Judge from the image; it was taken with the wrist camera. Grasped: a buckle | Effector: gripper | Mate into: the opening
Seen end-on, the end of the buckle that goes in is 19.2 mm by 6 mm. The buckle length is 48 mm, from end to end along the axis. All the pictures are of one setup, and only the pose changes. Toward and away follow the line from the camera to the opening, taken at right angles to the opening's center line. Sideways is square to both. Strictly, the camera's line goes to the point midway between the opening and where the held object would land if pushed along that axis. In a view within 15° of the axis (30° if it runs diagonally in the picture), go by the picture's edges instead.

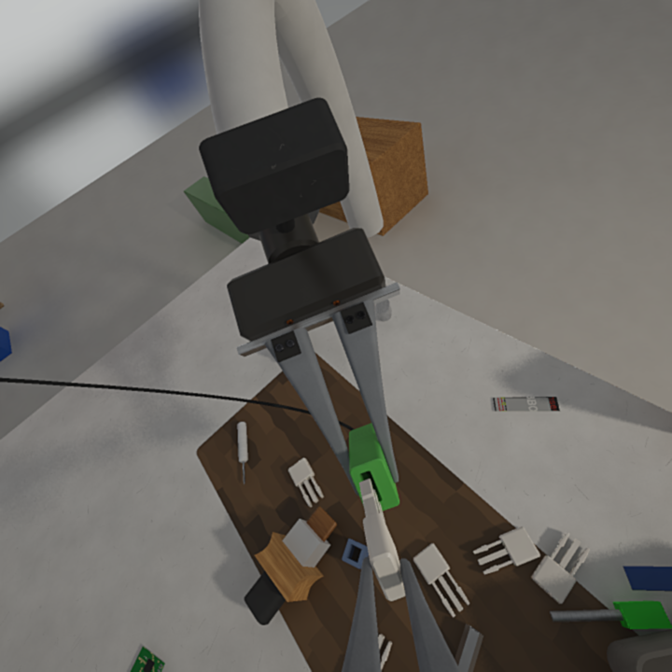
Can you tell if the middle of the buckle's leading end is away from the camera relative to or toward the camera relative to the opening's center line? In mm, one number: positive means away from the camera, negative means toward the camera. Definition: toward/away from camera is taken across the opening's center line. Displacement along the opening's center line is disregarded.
-2.8
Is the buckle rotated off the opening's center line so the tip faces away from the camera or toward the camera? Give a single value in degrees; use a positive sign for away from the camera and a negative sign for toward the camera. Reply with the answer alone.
-6
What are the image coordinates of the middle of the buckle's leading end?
(369, 493)
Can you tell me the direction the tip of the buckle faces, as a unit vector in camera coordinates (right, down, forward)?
[-0.07, -0.23, 0.97]

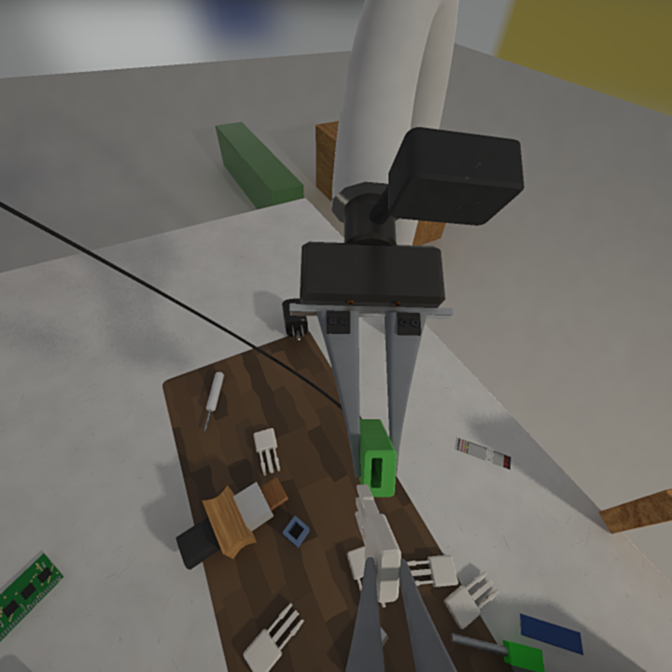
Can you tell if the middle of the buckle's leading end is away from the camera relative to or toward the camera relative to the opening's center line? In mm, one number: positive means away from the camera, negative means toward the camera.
-3.4
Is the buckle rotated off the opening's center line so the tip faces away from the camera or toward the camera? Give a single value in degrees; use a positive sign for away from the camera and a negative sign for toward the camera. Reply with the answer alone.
-2
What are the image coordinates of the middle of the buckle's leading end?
(361, 499)
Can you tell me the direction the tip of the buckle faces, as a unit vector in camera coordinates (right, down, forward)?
[-0.17, -0.15, 0.97]

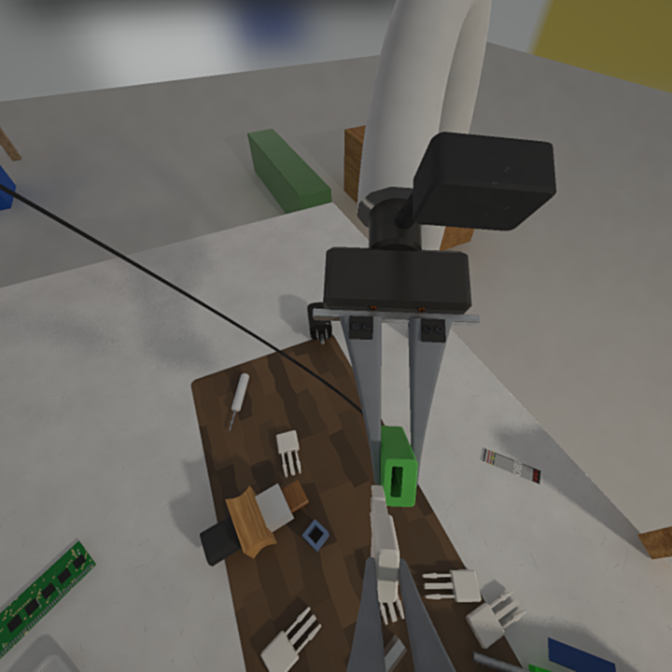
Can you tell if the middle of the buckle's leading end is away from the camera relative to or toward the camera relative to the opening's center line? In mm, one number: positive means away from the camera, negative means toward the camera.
-5.7
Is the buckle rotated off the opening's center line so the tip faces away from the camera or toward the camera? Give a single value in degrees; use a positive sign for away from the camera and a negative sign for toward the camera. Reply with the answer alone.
0
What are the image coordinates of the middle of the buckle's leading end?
(376, 500)
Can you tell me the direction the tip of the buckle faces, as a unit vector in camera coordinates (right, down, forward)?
[0.02, -0.13, 0.99]

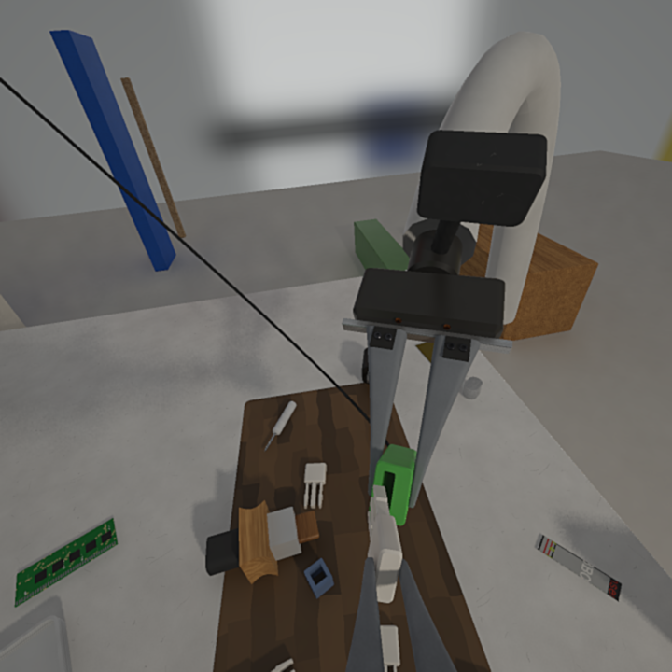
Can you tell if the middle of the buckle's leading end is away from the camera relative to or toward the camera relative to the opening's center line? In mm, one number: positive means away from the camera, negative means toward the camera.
5.5
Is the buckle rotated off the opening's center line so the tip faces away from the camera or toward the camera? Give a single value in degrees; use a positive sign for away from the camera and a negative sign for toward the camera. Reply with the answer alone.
-8
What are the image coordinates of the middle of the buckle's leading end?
(376, 500)
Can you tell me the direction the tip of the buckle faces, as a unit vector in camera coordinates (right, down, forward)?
[0.02, -0.13, 0.99]

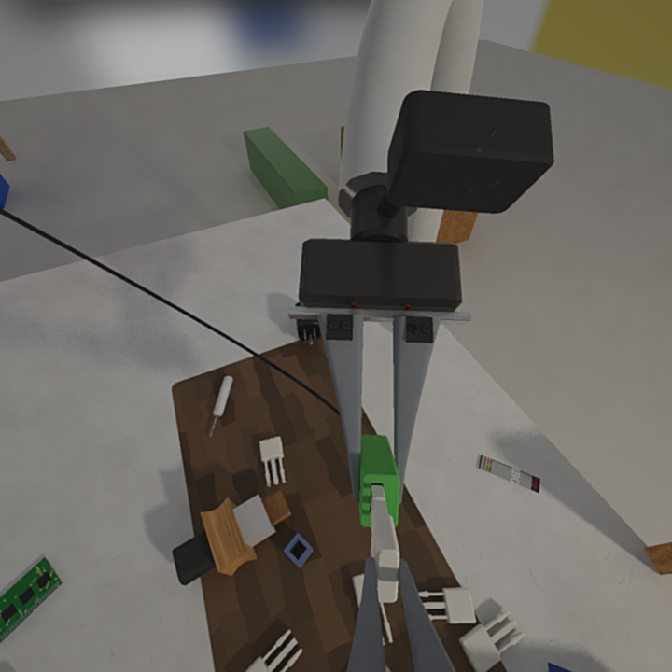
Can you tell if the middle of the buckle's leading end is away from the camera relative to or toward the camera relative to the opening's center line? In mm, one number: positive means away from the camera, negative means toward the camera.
0.0
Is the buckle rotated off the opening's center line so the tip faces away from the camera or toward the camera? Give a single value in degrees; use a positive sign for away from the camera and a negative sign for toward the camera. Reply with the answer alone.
0
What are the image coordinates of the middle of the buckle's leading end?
(376, 500)
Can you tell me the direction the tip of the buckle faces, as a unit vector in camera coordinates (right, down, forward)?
[0.02, -0.13, 0.99]

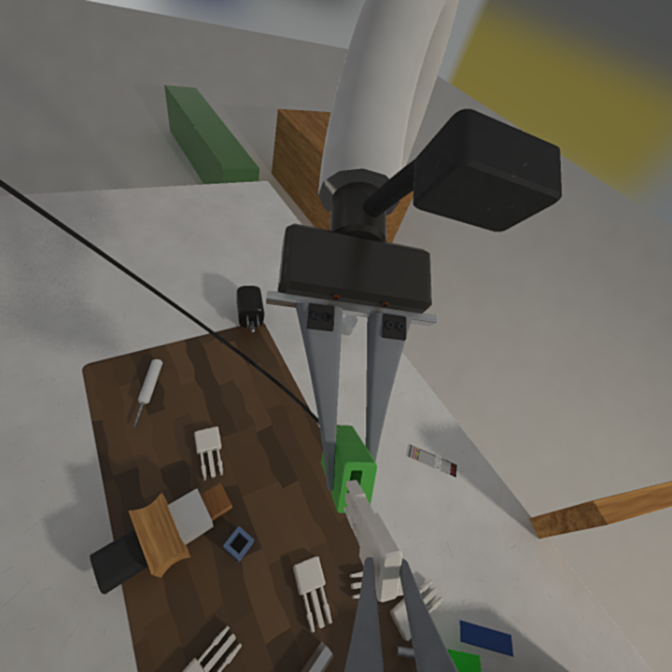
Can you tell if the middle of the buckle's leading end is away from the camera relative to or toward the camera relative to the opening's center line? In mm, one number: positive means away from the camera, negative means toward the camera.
-3.6
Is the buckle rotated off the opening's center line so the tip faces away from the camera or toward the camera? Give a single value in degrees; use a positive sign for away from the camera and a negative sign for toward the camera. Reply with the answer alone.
-6
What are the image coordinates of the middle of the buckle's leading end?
(350, 495)
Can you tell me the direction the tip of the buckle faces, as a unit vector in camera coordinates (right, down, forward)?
[-0.30, -0.23, 0.92]

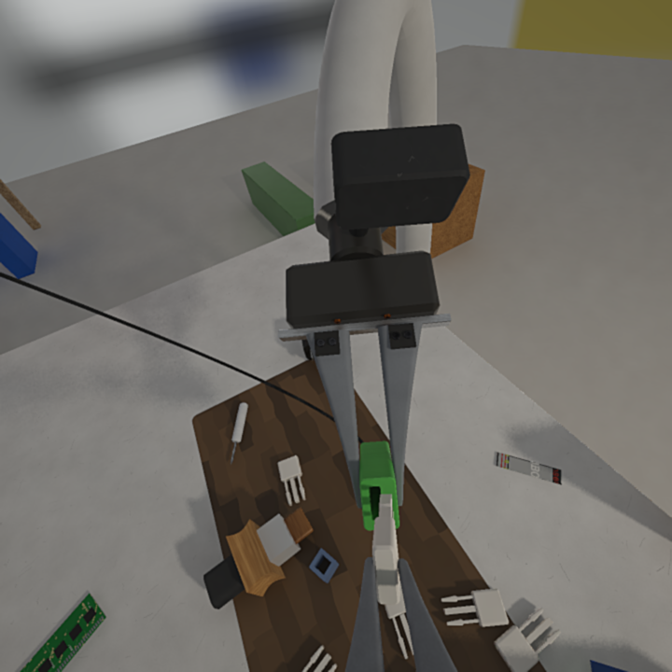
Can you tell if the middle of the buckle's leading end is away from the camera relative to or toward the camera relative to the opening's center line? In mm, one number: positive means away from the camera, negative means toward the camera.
-0.8
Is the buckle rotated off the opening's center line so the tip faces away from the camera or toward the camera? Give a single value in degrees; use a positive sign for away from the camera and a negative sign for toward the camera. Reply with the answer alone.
5
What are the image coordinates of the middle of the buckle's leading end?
(387, 510)
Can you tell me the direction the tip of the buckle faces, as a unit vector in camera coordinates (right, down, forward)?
[0.15, -0.01, 0.99]

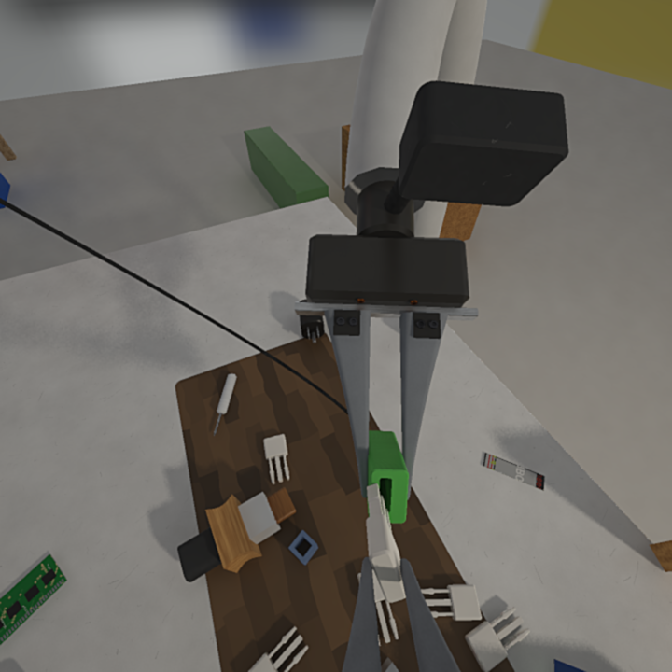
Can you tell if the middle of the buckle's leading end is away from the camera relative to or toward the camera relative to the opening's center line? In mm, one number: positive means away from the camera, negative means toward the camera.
1.3
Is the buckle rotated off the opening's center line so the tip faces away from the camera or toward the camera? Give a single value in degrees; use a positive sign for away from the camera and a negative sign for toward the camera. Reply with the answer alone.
-1
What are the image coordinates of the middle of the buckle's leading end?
(377, 499)
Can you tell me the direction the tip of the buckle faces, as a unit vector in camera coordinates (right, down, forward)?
[0.02, -0.15, 0.99]
